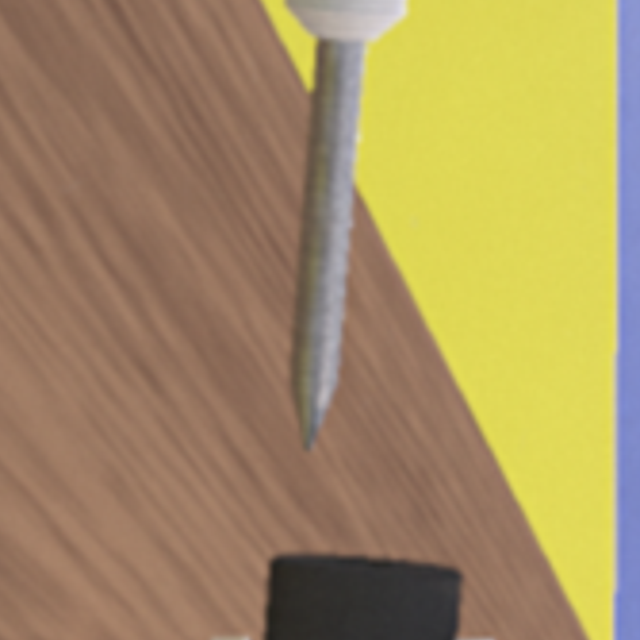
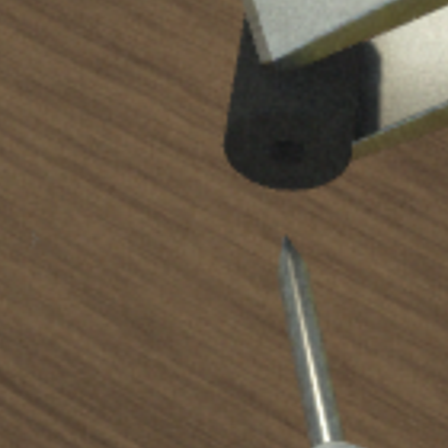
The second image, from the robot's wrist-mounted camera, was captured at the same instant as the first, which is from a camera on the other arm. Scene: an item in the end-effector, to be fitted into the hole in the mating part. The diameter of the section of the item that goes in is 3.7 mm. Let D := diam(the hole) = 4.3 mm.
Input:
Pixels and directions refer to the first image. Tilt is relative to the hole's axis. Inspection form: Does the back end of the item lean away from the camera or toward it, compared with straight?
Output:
The back end leans 15° toward the camera.

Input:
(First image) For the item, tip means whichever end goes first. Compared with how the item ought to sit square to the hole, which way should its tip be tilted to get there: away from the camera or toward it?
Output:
Toward it

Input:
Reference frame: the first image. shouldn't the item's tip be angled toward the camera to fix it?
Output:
yes

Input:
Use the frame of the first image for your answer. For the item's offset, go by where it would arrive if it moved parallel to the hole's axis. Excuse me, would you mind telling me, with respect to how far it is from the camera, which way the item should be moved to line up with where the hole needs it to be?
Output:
Nearer the camera

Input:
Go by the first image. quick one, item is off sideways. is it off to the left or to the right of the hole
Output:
to the left
